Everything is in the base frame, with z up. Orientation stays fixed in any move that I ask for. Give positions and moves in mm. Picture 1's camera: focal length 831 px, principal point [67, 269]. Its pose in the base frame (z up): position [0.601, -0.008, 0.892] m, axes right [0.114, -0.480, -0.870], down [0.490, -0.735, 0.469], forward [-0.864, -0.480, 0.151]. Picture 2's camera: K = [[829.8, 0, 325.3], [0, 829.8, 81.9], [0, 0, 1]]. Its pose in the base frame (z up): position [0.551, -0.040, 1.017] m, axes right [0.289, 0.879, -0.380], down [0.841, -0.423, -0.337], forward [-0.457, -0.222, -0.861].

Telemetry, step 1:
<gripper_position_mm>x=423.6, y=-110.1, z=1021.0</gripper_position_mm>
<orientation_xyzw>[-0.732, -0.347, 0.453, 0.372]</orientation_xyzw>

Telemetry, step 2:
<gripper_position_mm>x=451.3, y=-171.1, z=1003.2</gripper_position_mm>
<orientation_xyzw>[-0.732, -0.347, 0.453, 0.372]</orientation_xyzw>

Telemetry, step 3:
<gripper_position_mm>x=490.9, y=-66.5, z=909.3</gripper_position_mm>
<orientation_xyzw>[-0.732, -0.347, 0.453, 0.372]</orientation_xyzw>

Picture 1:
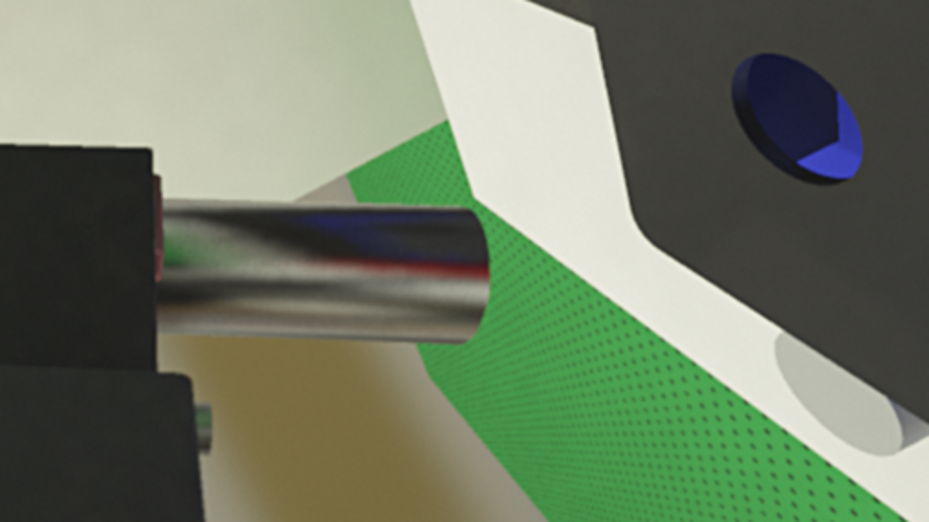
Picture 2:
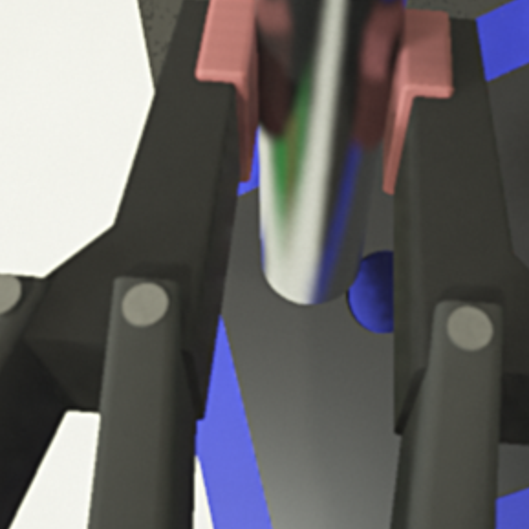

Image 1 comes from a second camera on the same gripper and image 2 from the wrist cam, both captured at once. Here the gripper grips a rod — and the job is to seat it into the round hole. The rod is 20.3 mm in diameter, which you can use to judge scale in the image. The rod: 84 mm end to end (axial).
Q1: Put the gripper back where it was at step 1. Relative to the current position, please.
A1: x=-67.3, y=-43.6, z=111.7

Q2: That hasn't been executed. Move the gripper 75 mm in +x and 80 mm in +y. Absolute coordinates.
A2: x=565.9, y=13.5, z=909.3

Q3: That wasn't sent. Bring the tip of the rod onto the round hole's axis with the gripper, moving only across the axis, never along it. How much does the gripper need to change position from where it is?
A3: x=0.7, y=-1.0, z=0.0
